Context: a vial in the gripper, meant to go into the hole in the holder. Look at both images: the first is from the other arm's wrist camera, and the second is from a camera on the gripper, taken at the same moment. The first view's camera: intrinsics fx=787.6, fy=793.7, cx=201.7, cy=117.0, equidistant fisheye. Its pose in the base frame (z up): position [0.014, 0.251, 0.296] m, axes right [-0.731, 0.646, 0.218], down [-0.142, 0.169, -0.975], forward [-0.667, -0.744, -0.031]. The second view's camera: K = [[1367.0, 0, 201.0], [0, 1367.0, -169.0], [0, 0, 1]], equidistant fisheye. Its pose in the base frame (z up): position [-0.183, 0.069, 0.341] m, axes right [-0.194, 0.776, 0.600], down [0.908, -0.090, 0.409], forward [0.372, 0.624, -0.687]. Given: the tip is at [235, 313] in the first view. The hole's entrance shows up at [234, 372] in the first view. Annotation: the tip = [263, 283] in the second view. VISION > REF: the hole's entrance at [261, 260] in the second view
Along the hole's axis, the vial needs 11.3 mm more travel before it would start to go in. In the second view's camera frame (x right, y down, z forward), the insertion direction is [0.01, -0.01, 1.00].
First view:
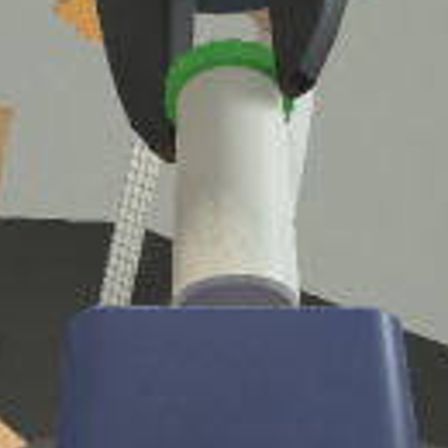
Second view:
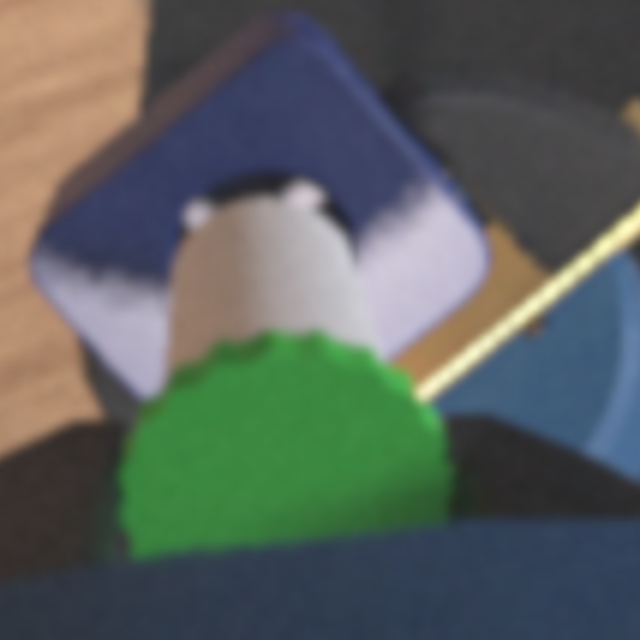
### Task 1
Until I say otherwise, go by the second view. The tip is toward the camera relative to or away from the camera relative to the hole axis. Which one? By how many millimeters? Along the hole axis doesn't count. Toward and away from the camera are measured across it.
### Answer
toward, 1 mm

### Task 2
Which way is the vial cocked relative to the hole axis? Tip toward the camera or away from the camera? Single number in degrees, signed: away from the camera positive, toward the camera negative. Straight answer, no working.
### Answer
0
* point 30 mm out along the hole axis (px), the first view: [230, 219]
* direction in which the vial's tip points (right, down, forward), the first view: [0.00, 0.73, -0.69]
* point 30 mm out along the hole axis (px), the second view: [271, 351]
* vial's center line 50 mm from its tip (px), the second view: [285, 483]
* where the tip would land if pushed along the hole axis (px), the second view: [260, 253]
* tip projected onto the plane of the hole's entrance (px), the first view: [237, 374]
